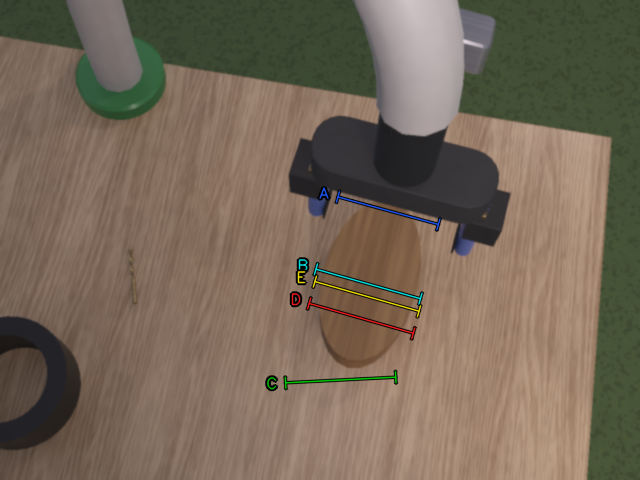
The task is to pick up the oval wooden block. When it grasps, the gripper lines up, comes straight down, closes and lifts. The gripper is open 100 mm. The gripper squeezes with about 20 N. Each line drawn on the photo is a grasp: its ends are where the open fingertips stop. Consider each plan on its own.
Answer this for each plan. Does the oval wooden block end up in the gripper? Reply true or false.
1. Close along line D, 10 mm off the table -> true
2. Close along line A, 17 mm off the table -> false
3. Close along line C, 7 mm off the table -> false
